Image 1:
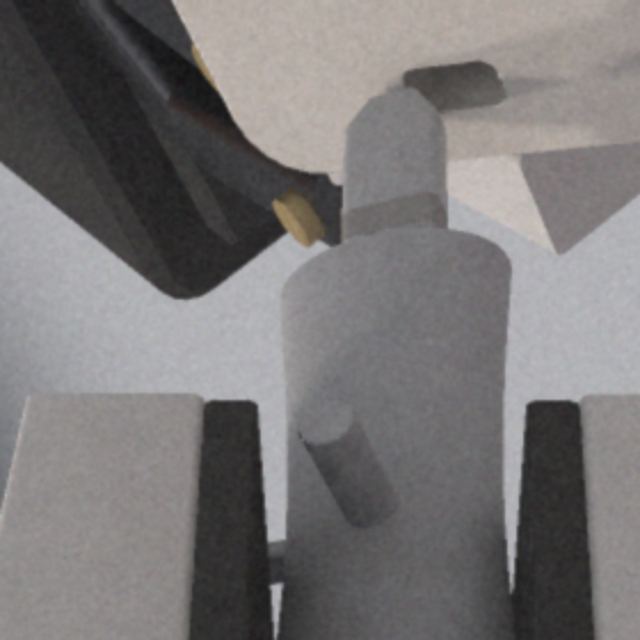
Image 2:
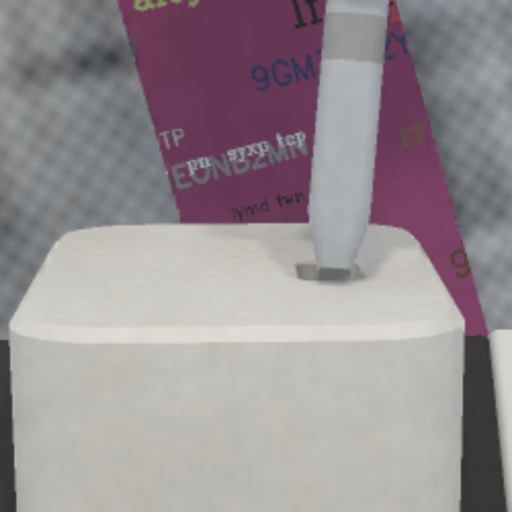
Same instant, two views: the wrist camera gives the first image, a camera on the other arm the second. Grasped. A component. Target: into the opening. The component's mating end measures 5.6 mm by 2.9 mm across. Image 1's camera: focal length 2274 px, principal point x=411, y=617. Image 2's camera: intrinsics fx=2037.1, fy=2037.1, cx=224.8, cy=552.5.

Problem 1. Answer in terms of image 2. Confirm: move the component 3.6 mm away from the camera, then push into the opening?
Not yet. Swing the component's tail end 5° left and 16° towards the camera, pivoting on its tip. Twist it 3° counterclockwise, as seen from its tail end. Then make that move, and slide it straight in.
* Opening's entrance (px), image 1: x=453, y=88
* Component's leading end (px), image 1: x=395, y=102
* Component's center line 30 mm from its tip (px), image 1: x=394, y=509
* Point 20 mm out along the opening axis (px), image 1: x=350, y=339
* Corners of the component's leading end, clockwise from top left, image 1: x=366, y=98, x=416, y=85, x=424, y=105, x=374, y=118
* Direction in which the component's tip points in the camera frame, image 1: [0.00, -0.81, 0.59]
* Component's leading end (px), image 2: x=334, y=271
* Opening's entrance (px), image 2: x=329, y=270
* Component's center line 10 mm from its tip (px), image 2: x=352, y=63
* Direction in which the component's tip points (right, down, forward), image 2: [-0.09, 1.00, 0.03]
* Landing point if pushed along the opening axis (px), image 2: x=334, y=282
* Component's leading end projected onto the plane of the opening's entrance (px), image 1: x=397, y=96
